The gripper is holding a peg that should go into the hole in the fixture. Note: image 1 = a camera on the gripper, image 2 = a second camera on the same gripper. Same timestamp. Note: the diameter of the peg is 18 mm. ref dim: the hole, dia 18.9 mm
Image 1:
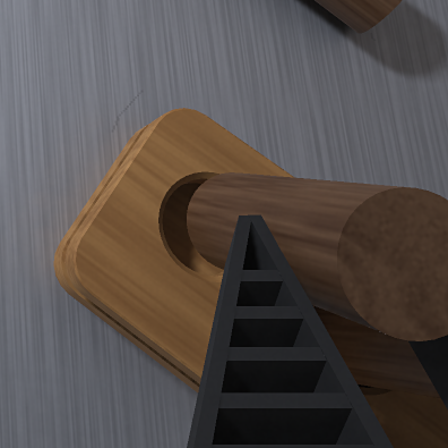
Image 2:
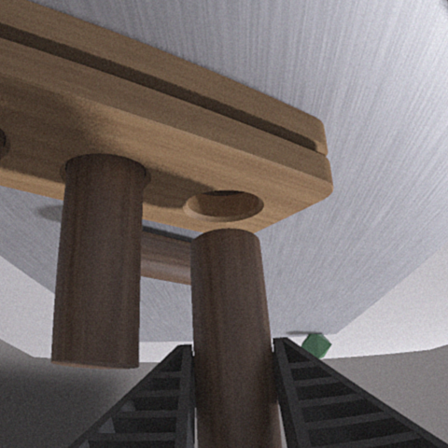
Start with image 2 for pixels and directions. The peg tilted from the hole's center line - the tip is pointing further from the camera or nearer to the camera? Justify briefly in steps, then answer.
If it were straight, the peg would be seen about 71° from end-on
It's seen about 61° from end-on
Its rear end leans 71 - 61 = 10° nearer to the camera, so its tip points further from the camera
=> further

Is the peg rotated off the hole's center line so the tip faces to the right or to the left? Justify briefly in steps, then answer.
Tip at (225, 246)
30 mm back along its center line: (233, 361)
If it were straight, that would be at (228, 365)
The difference has a component of 4.9 px to the right
At about 4.34 px/mm, that's 4.9 / 4.34 = 1.1 mm
Its rear end leans asin(1.1 / 30) = 2° that way, so its tip points to the left
=> left

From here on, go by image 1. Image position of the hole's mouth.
(211, 225)

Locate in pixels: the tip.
(234, 221)

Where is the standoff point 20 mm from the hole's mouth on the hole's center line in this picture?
(256, 215)

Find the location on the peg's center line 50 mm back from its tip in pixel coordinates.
(394, 259)

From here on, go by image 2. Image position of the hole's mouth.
(223, 207)

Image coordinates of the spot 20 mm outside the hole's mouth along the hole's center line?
(226, 281)

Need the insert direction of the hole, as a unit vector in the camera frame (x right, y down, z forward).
[-0.02, -0.91, 0.42]

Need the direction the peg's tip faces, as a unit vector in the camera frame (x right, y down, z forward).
[-0.05, -0.81, 0.58]

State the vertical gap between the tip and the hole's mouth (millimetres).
10.9 mm

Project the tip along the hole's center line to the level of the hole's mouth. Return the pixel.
(223, 207)

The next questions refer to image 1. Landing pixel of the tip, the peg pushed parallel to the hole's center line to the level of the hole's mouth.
(212, 226)
